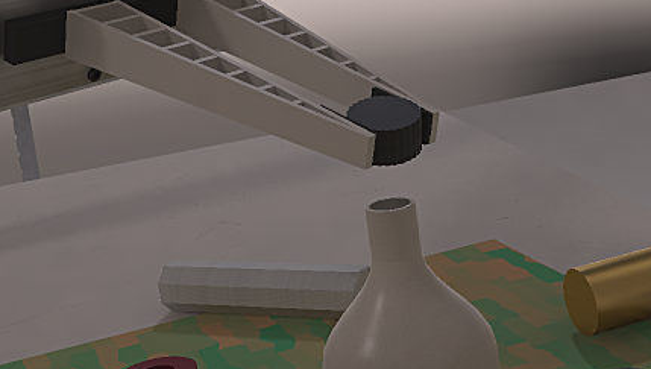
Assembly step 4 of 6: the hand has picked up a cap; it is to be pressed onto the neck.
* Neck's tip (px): (389, 204)
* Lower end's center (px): (385, 147)
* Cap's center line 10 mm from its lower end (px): (384, 117)
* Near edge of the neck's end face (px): (390, 211)
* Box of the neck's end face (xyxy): [364, 196, 415, 211]
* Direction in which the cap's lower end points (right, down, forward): [0.01, 0.91, 0.42]
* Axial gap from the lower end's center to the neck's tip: 17.6 mm
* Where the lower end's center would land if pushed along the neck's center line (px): (392, 204)

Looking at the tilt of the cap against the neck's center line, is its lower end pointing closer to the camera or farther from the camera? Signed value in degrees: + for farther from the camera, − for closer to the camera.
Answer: 16

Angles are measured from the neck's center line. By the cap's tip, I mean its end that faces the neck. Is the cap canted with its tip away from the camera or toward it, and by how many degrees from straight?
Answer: Tip away from the camera, 16°

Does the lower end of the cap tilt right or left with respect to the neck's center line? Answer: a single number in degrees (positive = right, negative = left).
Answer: -5

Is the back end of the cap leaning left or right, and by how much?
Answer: Right, 5°
